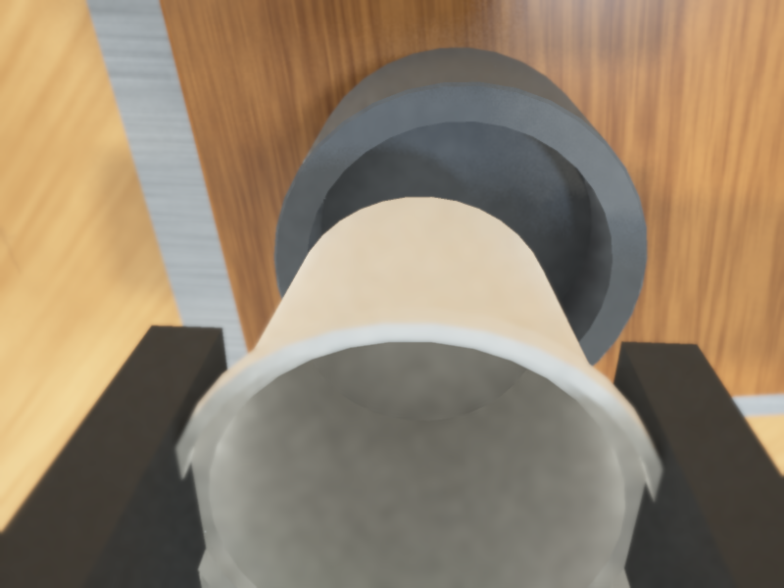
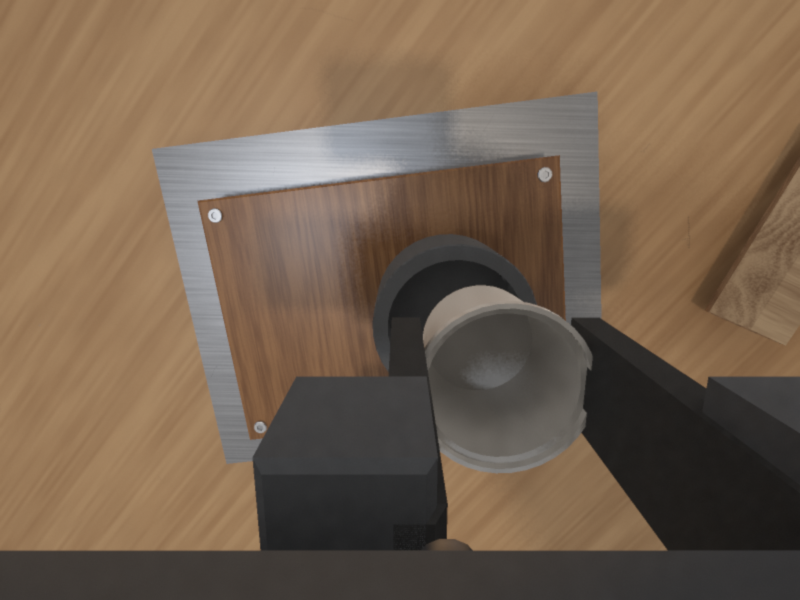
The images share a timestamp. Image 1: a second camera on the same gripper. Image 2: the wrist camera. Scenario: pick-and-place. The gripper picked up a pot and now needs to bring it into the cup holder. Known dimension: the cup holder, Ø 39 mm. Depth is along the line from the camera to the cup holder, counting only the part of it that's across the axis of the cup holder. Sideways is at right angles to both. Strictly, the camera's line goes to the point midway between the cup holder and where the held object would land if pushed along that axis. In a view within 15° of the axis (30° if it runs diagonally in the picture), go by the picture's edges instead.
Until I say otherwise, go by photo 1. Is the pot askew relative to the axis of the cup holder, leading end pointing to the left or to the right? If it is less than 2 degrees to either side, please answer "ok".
ok

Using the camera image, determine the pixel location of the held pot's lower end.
(420, 319)

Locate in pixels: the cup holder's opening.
(457, 273)

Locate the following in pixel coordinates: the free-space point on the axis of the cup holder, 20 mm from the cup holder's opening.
(463, 359)

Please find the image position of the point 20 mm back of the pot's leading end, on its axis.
(416, 434)

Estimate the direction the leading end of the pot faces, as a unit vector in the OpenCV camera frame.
[0.05, -0.47, 0.88]

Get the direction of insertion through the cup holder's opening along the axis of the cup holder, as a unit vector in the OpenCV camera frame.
[0.05, -0.47, 0.88]

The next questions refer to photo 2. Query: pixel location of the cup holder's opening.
(455, 327)

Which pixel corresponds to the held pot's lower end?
(478, 340)

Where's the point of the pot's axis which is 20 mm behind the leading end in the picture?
(493, 369)

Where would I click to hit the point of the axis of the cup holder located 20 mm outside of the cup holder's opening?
(465, 351)

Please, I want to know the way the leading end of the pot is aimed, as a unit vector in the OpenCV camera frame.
[0.00, -0.24, 0.97]

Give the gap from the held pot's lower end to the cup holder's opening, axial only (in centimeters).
1.19

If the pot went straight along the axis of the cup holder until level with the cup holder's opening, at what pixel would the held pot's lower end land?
(471, 326)

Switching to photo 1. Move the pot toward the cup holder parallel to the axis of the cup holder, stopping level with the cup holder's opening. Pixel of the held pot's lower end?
(421, 273)
